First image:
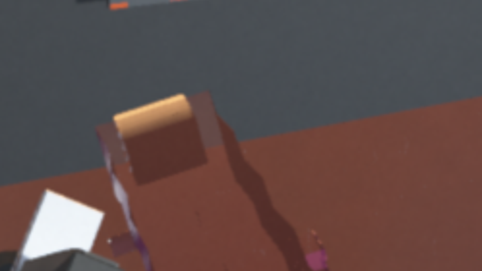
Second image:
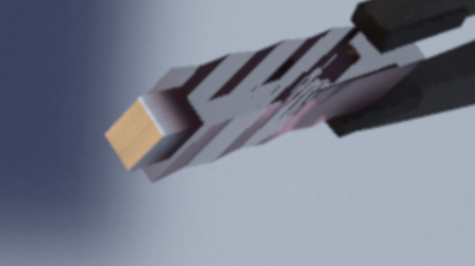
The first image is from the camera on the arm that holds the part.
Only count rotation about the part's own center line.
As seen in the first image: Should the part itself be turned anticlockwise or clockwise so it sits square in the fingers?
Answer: clockwise
